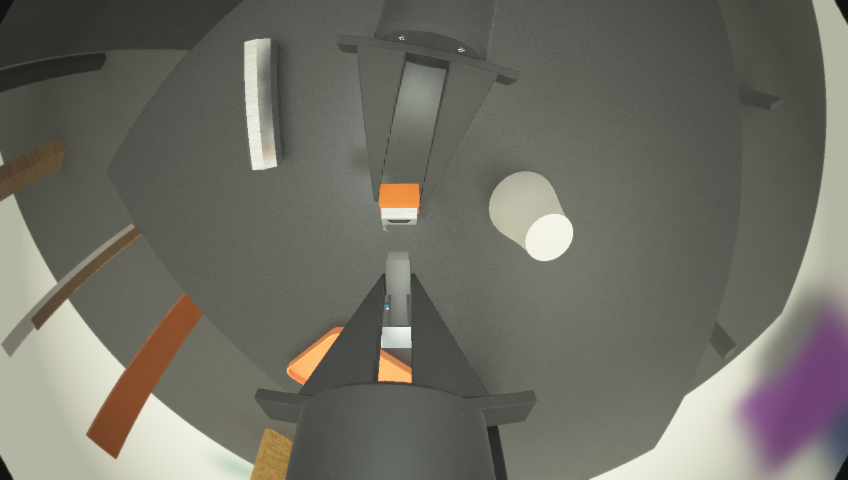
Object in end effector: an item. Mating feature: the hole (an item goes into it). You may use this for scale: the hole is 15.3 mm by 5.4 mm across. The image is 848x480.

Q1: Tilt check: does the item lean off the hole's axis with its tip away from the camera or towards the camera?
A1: Towards
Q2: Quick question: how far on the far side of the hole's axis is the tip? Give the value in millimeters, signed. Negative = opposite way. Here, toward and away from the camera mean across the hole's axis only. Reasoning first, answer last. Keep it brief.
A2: Tip at (398, 251), hole at (399, 221)
Gap along the axis ≈ 16.9 mm
Pushed straight in, it lands at (398, 226)
Its miss has a component of 4.6 px away from the camera
Scale that way ≈ 0.52 px/mm
Offset = 4.6 / 0.52 = 8.8 mm
So: 8.8
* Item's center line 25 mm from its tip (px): (398, 291)
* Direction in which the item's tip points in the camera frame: [-0.02, -0.99, 0.12]
